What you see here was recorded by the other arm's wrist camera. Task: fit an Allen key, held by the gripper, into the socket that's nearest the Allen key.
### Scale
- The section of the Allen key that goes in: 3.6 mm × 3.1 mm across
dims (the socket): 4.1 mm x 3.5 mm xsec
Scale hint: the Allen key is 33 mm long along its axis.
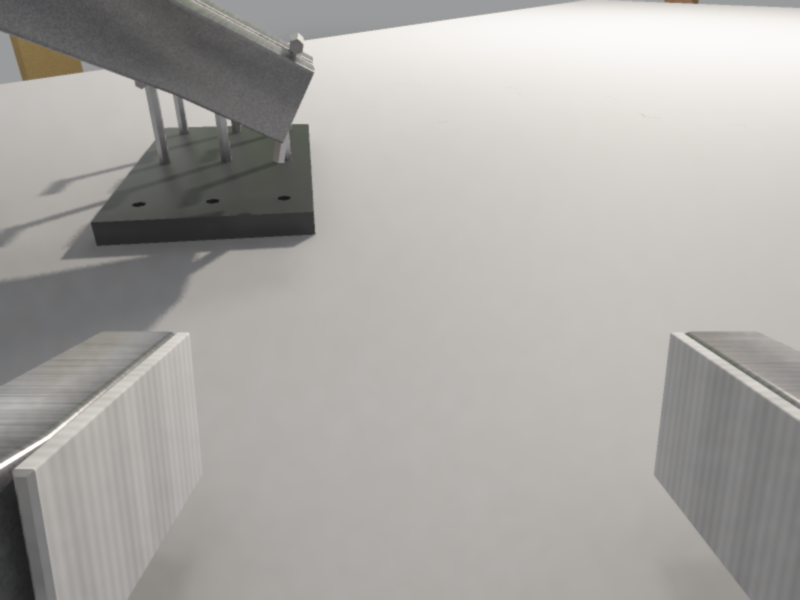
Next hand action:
Tilt the Allen key's top 14° left, pivoting on its tip. Shift the Allen key 0.7 mm right. Then slide it straight in.

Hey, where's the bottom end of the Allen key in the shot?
(278, 161)

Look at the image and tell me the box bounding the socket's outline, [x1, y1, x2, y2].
[277, 195, 290, 200]

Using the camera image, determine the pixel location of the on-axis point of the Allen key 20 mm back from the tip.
(289, 86)

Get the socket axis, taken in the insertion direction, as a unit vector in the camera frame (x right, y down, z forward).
[-0.01, 0.87, 0.50]

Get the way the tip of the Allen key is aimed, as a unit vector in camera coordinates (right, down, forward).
[-0.24, 0.86, 0.46]

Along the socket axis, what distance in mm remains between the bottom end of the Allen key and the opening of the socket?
10.3 mm

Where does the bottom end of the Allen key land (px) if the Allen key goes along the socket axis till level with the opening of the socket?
(281, 198)
